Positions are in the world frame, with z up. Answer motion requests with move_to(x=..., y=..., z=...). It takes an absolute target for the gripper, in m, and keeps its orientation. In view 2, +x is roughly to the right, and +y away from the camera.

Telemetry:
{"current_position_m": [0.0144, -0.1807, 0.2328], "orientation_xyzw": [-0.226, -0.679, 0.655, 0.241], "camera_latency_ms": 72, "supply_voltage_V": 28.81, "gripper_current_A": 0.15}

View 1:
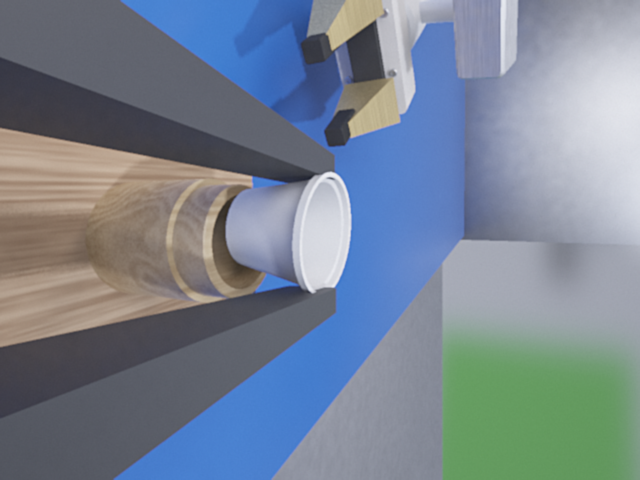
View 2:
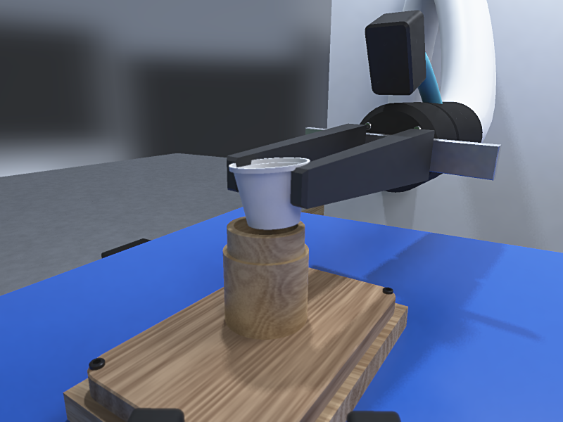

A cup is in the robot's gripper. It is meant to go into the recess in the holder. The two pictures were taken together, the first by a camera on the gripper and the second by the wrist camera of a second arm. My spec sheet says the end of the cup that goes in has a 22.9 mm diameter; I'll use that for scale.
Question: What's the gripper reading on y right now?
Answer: -0.1807
